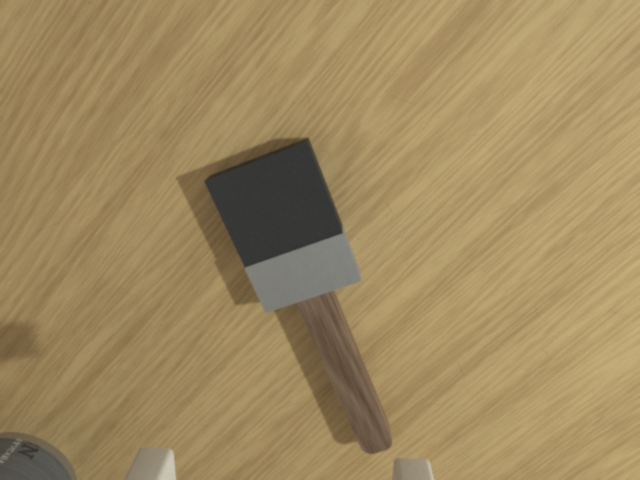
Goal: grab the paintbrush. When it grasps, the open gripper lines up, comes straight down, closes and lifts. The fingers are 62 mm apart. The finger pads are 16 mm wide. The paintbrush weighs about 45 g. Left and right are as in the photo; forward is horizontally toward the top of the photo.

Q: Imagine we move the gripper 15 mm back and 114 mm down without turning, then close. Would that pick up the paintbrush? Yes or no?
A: Yes
